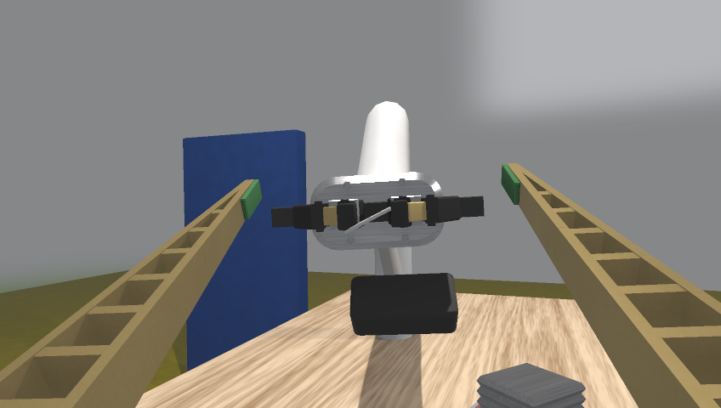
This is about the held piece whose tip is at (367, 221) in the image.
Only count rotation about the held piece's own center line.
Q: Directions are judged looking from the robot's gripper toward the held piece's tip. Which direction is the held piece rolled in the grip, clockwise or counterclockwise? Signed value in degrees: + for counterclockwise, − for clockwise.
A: -24
